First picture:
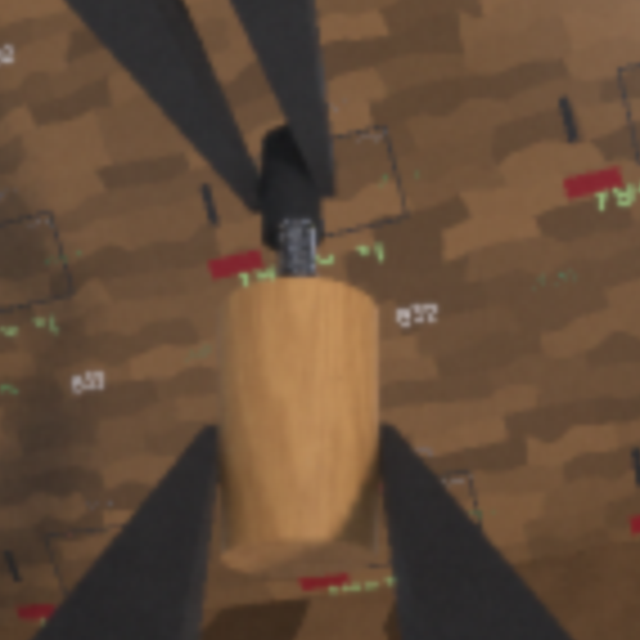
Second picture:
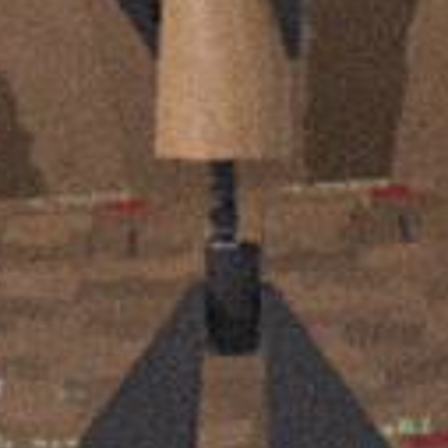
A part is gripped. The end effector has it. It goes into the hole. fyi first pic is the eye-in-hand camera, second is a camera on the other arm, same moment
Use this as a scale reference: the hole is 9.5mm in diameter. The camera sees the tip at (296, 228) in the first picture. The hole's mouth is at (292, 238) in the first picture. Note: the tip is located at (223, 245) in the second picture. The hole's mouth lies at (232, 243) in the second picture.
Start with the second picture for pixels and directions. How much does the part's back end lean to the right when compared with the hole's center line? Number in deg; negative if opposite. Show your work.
Tip at (223, 245)
50 mm back along its center line: (223, 27)
If it were straight, that would be at (223, 27)
The difference has a component of 0.0 px to the left
At about 4.35 px/mm, that's 0.0 / 4.35 = 0.0 mm
Its back end leans asin(0.0 / 50) = 0° that way
Final answer: 0
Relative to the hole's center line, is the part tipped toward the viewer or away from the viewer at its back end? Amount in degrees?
0°
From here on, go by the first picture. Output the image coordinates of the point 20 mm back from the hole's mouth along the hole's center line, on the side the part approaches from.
(292, 323)
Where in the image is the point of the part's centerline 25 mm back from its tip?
(297, 337)
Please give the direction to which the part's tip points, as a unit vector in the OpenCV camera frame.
[0.00, -0.85, 0.53]
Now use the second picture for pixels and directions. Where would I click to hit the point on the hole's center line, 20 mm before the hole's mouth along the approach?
(232, 158)
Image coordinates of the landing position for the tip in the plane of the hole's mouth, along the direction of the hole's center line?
(223, 245)
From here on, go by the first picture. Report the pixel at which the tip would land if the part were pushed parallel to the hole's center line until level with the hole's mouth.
(296, 228)
